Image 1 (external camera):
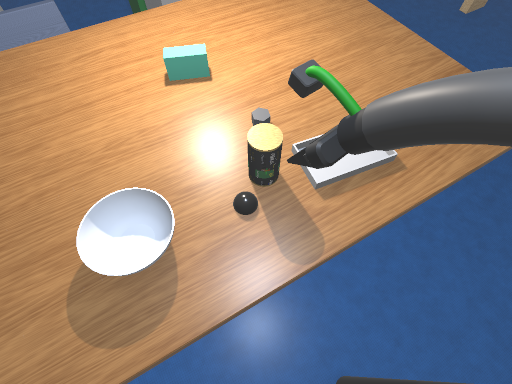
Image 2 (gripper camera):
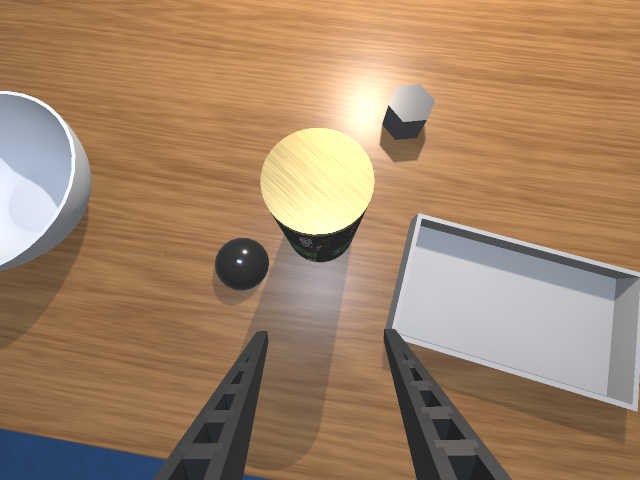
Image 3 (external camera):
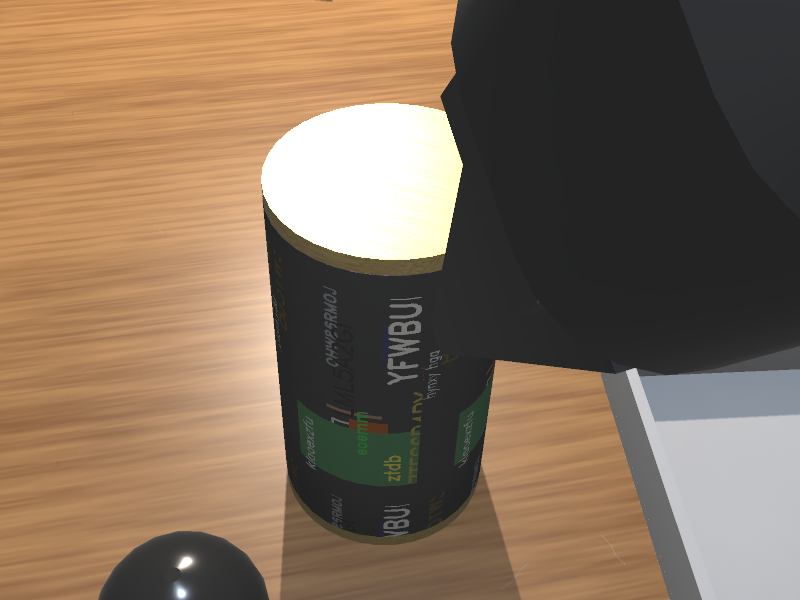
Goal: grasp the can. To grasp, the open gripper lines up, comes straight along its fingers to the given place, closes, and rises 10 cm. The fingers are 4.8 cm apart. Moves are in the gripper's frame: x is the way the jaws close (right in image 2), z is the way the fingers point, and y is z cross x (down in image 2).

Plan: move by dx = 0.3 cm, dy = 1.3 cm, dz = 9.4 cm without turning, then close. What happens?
The fingers miss it, and close on air.

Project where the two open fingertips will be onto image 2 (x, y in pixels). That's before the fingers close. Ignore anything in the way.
(295, 260) and (360, 258)

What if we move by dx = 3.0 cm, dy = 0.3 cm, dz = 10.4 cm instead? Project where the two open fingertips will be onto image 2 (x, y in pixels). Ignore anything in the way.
(331, 241) and (395, 240)

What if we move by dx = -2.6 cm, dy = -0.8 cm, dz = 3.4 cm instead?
(227, 279) and (319, 277)

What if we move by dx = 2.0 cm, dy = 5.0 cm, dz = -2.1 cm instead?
(319, 466) and (435, 464)

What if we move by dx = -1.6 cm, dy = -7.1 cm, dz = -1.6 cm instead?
(169, 170) and (351, 165)
